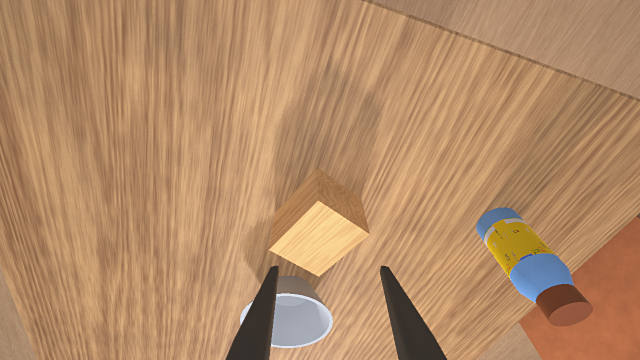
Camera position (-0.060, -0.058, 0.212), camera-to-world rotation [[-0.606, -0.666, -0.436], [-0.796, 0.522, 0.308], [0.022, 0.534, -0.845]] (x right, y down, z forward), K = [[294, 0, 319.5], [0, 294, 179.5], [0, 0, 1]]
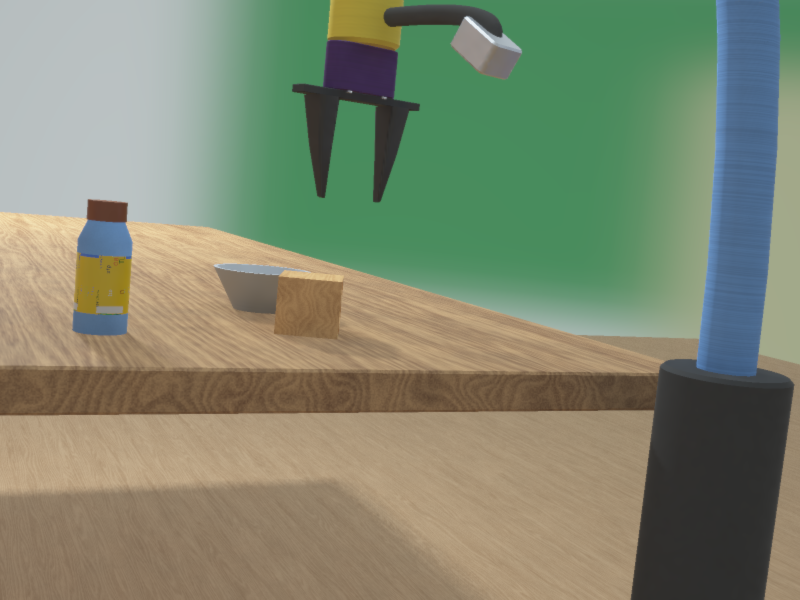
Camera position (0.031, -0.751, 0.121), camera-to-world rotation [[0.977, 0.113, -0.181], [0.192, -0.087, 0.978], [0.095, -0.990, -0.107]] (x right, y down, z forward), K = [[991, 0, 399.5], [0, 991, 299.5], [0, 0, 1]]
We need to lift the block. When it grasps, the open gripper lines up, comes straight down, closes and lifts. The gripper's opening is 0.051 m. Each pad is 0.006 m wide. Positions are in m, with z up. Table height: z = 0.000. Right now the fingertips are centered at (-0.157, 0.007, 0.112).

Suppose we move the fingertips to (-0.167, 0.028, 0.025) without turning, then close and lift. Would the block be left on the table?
Yes
